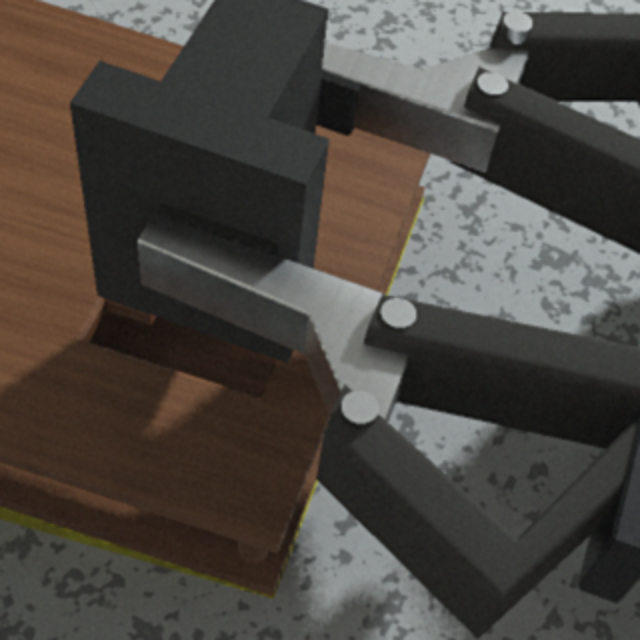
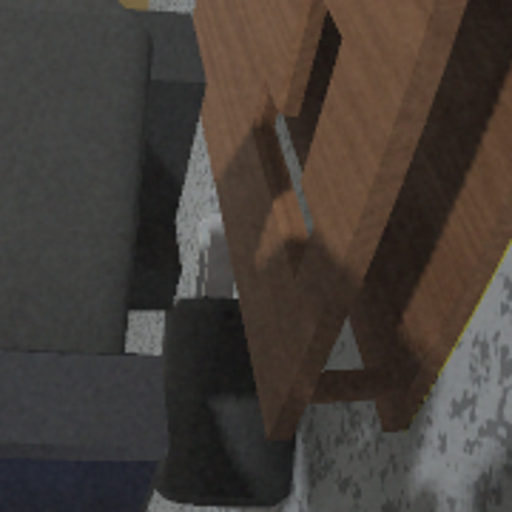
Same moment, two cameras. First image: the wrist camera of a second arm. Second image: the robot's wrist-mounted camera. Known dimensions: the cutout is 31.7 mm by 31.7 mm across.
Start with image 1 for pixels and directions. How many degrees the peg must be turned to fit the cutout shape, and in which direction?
2° counterclockwise

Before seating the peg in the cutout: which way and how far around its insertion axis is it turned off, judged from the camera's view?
clockwise 2°

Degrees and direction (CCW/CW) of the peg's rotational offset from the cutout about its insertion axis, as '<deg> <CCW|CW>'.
2 CW

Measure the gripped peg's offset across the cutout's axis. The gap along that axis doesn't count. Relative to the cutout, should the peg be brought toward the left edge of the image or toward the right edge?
It should be brought toward the left edge.

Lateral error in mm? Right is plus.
4.1 mm

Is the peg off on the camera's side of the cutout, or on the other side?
the camera's side

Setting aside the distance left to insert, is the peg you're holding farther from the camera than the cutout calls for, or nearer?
Nearer

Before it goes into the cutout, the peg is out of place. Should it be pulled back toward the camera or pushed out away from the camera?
Pushed out
